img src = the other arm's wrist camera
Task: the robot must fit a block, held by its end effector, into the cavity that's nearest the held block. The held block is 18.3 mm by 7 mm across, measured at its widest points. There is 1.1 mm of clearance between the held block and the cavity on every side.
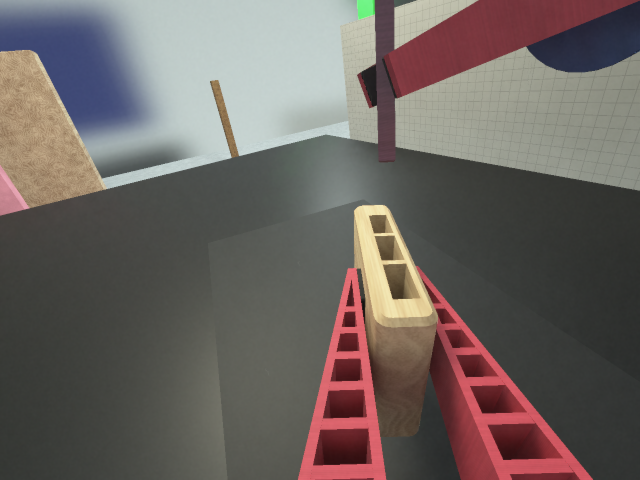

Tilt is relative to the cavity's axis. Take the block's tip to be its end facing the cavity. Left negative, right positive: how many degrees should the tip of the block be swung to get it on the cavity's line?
-4°

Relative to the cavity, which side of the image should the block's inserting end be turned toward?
Left

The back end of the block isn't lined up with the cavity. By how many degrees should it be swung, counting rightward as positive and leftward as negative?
+4°

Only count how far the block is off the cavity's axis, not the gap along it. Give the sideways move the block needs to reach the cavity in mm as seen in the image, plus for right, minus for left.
-1.9 mm

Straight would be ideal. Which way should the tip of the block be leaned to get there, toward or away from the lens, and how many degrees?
Away from the lens, 11°
